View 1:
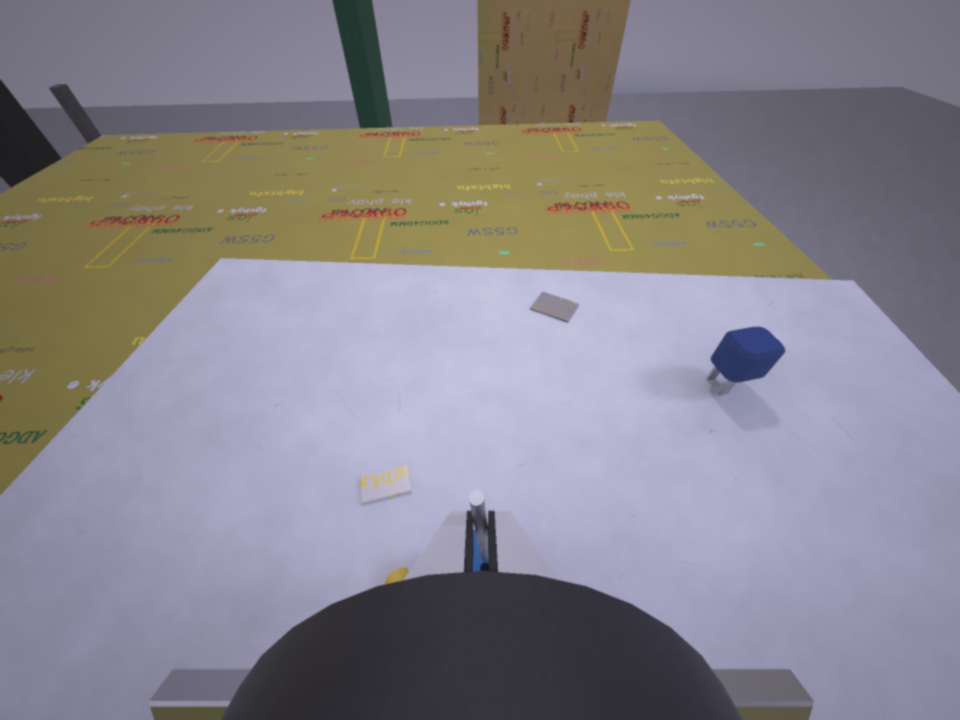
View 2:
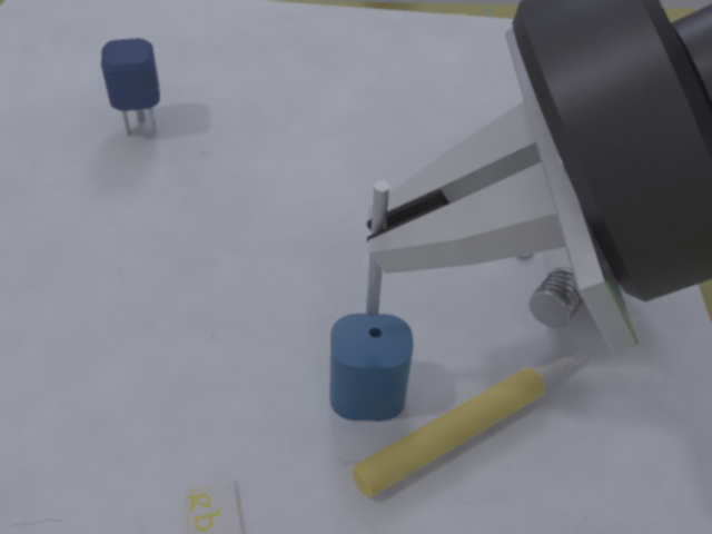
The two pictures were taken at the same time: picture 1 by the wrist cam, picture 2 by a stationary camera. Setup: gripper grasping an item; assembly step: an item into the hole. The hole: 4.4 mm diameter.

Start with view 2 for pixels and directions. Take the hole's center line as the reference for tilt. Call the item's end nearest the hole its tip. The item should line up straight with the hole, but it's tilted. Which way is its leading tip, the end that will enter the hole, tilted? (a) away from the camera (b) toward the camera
a
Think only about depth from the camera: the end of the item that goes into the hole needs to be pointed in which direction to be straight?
Toward the camera
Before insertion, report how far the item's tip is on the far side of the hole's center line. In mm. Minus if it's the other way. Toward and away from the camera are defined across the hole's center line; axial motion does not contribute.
0.2
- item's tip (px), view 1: (486, 556)
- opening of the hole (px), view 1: (485, 568)
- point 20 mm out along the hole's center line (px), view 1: (485, 553)
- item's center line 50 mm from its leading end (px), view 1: (477, 504)
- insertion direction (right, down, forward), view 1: [0.01, 0.67, 0.74]
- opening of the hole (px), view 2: (375, 332)
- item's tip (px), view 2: (372, 311)
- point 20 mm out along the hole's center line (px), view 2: (378, 292)
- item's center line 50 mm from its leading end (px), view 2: (380, 198)
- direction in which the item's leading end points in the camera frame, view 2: [-0.03, 0.66, 0.75]
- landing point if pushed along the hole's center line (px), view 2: (370, 331)
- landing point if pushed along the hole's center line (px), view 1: (486, 563)
